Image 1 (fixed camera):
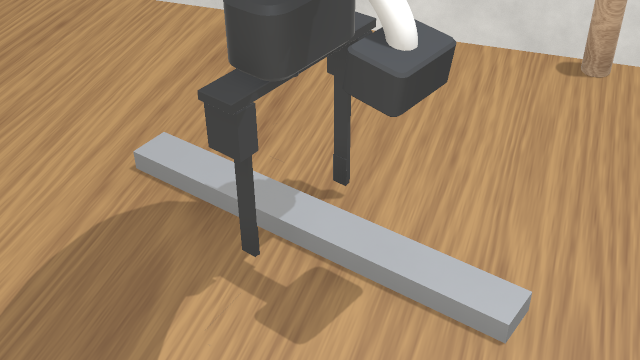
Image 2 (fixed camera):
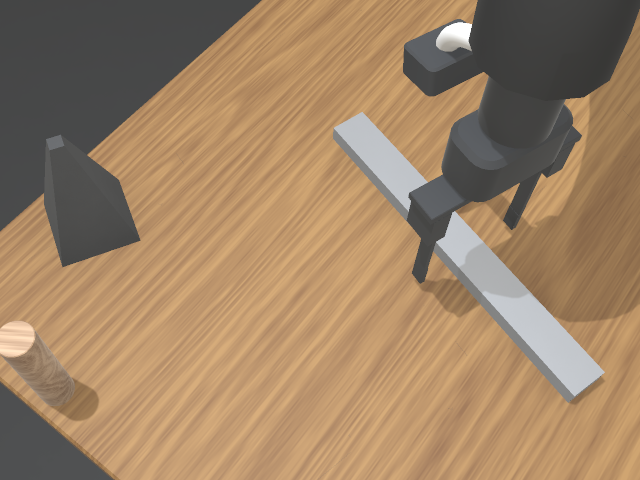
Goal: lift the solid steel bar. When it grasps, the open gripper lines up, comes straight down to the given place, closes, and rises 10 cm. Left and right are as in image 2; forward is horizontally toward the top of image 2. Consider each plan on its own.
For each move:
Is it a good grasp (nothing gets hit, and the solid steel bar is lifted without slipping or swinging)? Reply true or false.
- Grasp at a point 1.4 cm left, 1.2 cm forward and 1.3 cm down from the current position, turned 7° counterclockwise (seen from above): false
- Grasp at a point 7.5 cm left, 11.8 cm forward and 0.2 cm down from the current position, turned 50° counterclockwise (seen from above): false
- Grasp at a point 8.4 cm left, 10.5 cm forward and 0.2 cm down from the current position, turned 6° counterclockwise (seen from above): false
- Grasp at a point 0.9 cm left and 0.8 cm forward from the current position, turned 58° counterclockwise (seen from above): false
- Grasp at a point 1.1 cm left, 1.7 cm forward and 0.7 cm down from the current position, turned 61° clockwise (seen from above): false
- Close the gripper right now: true
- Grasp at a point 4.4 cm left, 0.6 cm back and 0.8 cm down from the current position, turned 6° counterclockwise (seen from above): false
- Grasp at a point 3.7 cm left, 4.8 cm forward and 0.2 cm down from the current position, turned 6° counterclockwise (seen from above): false
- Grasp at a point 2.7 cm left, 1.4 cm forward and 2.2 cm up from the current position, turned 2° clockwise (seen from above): false
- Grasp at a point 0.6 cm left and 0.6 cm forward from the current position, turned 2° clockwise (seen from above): true
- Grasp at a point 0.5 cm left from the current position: true
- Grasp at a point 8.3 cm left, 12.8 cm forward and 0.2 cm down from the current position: false
